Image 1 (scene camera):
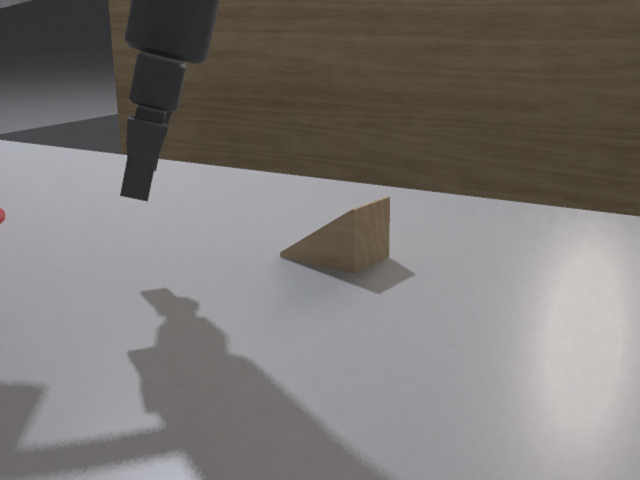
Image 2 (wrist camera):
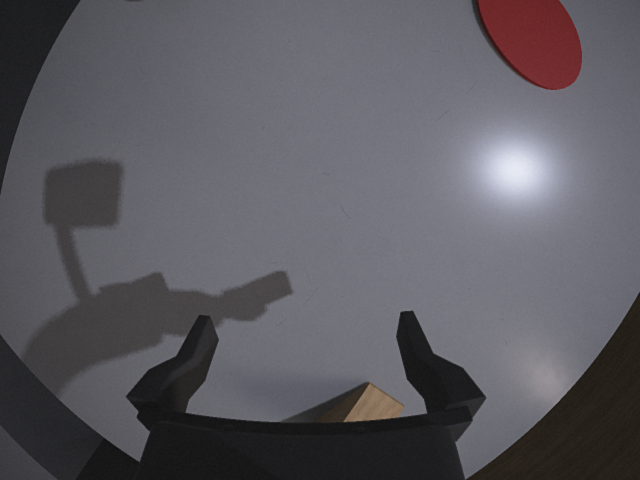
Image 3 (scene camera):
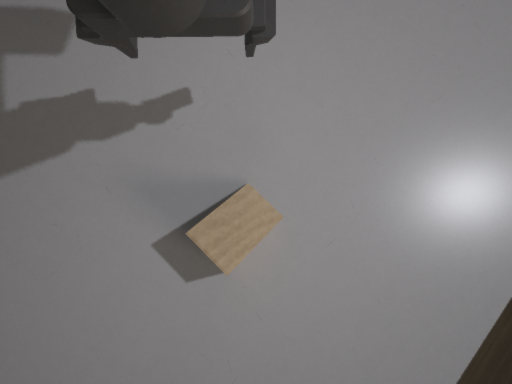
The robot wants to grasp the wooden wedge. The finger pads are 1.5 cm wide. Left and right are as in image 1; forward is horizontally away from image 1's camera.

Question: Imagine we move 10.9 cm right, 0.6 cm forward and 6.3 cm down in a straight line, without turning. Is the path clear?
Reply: No
